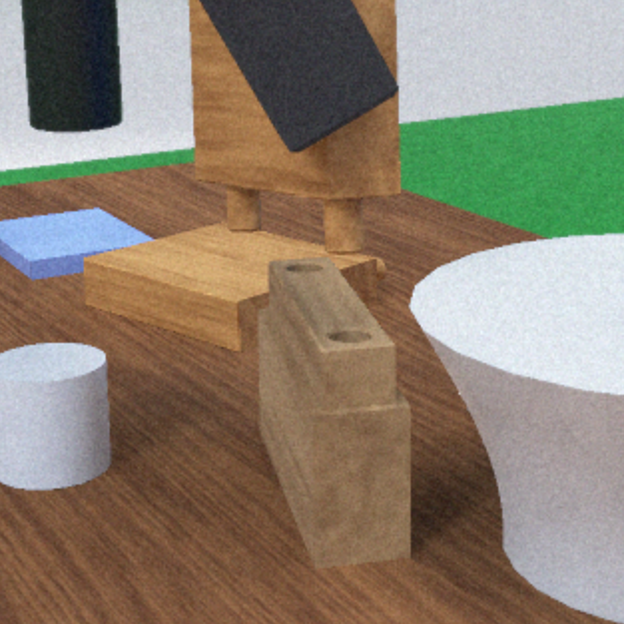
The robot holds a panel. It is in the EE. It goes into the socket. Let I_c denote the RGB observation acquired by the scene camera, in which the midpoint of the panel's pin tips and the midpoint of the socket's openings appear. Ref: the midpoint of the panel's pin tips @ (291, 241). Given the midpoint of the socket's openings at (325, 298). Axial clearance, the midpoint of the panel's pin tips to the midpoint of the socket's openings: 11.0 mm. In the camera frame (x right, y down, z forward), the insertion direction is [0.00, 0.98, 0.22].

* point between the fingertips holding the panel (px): (299, 70)
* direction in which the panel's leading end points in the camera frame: [0.03, 1.00, 0.08]
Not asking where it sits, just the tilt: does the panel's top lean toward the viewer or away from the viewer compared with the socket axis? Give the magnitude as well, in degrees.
8 deg away
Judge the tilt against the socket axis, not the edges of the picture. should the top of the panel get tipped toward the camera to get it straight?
yes
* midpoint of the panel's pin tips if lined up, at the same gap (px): (325, 238)
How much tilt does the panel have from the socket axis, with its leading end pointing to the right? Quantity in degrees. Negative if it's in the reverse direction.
1
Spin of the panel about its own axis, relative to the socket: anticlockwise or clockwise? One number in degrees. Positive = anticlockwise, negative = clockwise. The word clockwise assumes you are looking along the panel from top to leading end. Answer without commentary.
15
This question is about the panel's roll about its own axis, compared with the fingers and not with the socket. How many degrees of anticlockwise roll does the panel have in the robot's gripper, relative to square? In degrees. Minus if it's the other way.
15
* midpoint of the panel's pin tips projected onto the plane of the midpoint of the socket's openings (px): (292, 300)
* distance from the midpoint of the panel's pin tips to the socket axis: 6.1 mm
